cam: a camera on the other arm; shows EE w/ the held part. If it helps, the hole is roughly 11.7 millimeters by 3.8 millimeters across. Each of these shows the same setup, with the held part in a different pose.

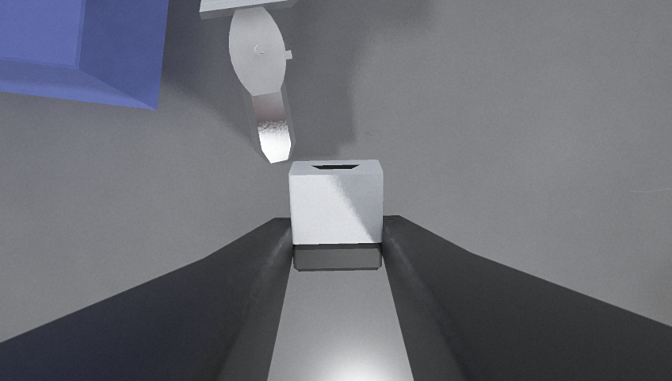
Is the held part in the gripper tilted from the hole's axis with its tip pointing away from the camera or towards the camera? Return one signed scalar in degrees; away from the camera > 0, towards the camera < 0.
-2
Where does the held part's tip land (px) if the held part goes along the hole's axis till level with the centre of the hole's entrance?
[279, 168]

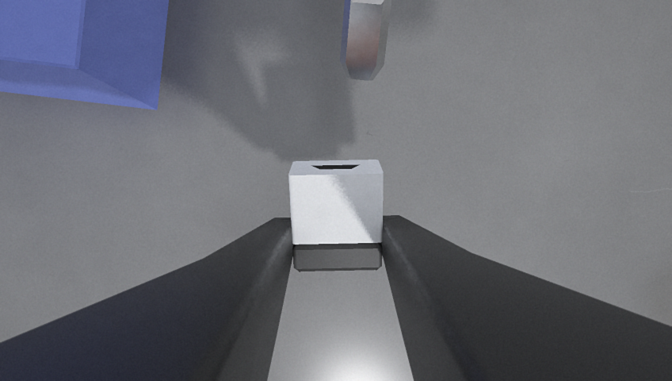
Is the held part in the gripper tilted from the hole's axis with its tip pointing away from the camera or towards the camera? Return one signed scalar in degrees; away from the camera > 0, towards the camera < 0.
4
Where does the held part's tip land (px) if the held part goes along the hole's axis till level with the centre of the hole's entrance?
[360, 166]

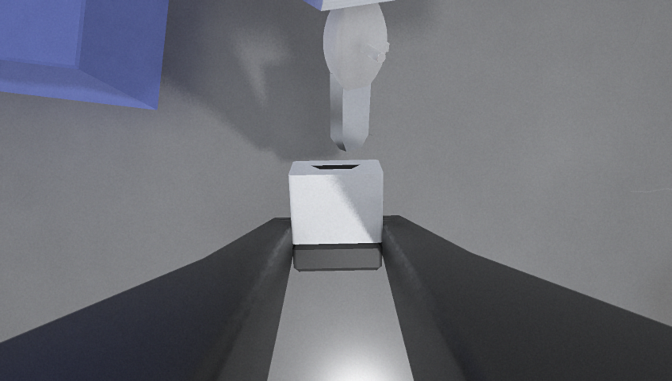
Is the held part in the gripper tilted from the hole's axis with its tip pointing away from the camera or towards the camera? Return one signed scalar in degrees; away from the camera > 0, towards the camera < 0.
20
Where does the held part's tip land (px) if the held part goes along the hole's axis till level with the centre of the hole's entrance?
[352, 166]

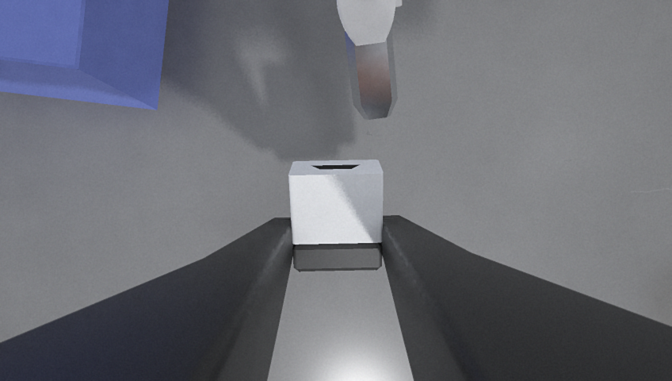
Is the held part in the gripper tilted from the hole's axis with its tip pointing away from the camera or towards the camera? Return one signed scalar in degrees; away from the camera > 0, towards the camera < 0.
1
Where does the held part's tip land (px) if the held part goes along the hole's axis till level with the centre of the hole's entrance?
[377, 169]

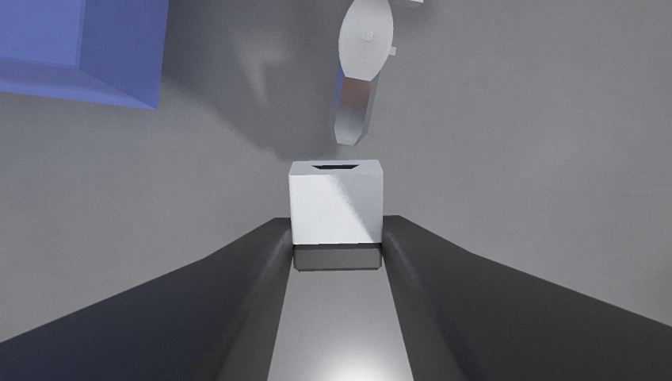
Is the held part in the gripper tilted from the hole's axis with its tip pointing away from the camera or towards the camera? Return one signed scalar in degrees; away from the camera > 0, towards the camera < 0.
0
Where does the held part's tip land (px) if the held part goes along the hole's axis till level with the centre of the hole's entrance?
[345, 162]

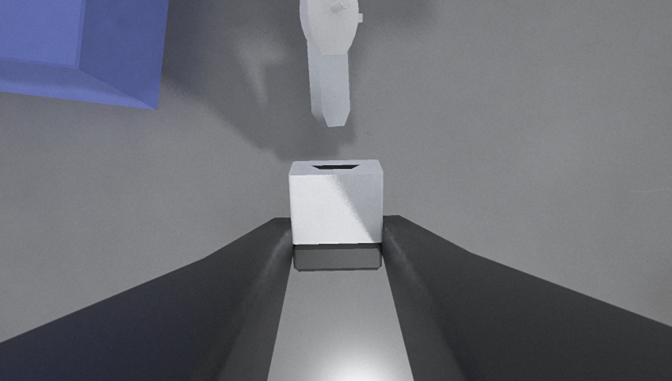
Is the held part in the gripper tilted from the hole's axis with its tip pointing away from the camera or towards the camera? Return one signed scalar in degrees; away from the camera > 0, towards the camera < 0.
-3
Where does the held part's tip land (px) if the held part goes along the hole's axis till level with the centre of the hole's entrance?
[335, 166]

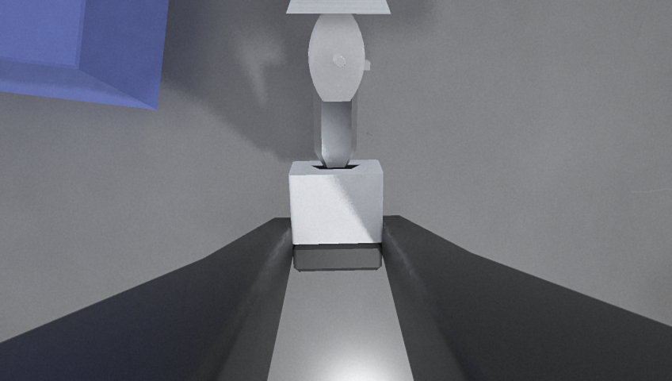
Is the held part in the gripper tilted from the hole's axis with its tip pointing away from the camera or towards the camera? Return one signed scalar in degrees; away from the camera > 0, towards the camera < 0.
5
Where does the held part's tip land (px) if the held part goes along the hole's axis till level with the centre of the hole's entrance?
[335, 167]

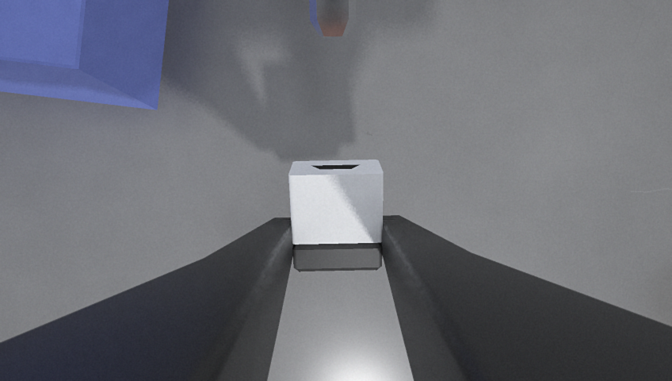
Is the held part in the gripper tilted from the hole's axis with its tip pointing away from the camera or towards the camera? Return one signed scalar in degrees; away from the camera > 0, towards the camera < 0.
0
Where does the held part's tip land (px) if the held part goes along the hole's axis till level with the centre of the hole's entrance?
[335, 167]
